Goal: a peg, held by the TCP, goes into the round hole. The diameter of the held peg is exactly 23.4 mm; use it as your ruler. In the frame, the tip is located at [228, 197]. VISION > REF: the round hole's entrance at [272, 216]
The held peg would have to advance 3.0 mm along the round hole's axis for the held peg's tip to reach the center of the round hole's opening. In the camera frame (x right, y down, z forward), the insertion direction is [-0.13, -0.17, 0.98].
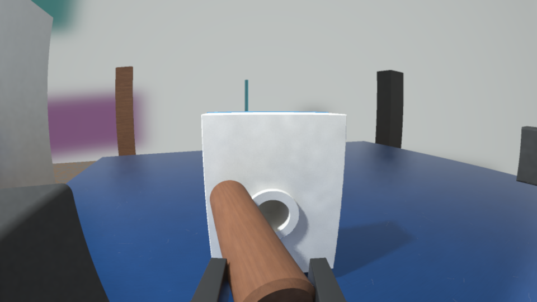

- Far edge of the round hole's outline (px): [274, 232]
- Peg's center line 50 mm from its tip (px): [246, 239]
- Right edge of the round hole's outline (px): [289, 213]
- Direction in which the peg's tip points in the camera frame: [-0.29, -0.18, 0.94]
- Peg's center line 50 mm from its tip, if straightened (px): [226, 239]
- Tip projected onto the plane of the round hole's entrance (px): [228, 195]

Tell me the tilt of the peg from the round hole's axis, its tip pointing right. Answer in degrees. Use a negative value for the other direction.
-9

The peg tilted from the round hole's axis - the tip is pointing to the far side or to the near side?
Near side

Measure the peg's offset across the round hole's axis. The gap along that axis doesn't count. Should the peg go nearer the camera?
No

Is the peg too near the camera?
Yes
